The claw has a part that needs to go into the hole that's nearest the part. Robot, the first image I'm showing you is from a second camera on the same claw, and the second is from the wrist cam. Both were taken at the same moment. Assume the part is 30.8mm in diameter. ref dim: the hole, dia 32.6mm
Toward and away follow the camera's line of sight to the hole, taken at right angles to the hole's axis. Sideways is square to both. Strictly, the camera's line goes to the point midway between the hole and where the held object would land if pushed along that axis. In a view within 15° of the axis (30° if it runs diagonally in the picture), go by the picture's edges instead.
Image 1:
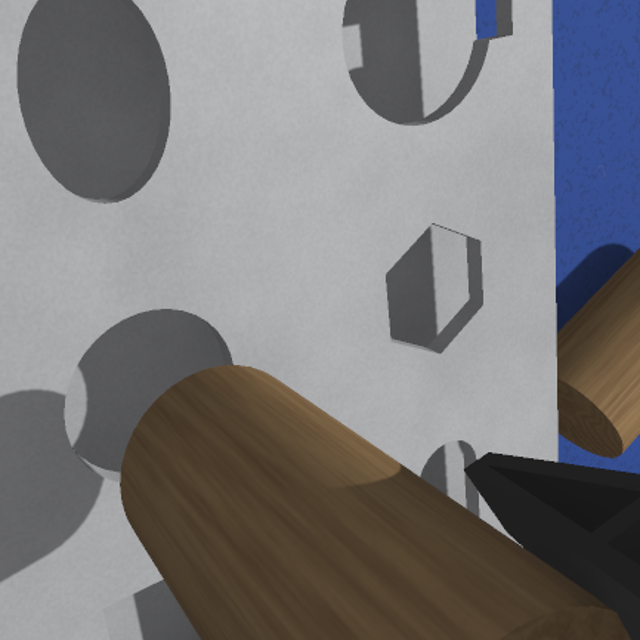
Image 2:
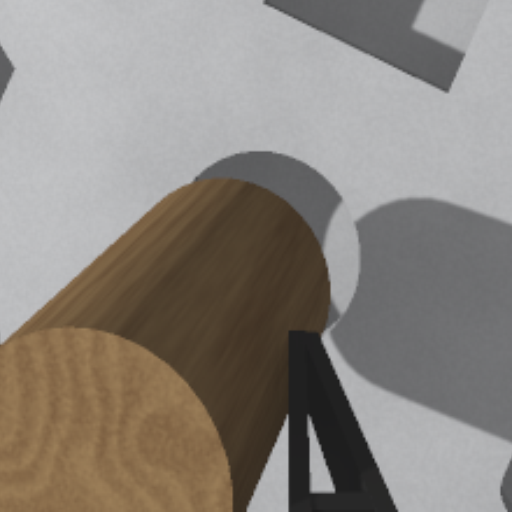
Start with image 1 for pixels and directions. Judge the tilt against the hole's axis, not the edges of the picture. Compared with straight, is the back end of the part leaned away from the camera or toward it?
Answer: Toward the camera
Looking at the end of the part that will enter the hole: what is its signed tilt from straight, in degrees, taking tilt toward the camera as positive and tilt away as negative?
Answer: -3°
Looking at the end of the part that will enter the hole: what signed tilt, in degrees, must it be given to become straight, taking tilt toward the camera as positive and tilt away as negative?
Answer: 3°
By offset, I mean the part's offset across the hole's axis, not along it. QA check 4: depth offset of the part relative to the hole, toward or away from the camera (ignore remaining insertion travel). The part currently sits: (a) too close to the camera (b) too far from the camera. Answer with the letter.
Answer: b
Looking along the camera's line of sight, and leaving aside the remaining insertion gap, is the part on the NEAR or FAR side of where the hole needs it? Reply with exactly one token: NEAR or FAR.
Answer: FAR
